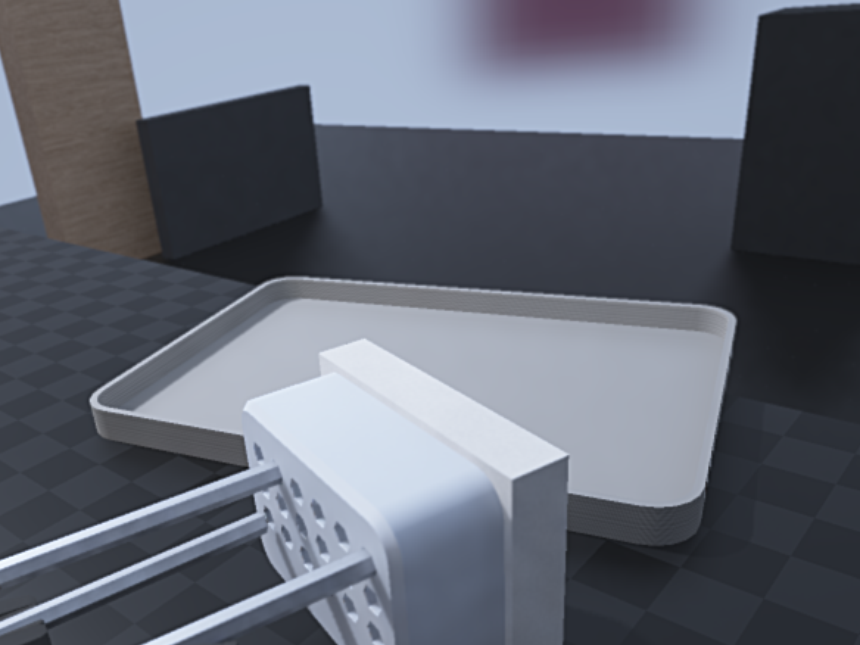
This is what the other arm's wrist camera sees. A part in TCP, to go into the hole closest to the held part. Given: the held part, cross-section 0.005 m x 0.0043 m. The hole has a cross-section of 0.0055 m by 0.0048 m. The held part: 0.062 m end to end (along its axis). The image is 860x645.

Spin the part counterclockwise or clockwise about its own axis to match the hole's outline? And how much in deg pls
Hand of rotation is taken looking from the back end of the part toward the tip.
Unclear from this view: probably between 33 degrees clockwise and 1 degree clockwise. I'd look again from closer, or from another side.
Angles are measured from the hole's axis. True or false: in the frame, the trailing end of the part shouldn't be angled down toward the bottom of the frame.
True
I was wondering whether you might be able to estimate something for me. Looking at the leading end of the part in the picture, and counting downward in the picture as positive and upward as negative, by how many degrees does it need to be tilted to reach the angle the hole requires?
+2°
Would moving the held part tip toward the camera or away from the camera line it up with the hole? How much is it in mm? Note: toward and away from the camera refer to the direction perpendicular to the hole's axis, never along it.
0 mm
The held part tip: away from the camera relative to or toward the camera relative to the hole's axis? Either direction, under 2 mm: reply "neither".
neither
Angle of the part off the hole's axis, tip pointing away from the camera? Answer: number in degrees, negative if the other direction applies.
6
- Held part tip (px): (263, 522)
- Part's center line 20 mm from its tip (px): (182, 557)
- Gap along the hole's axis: 2 mm
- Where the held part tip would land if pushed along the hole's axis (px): (270, 519)
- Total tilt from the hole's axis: 6 degrees
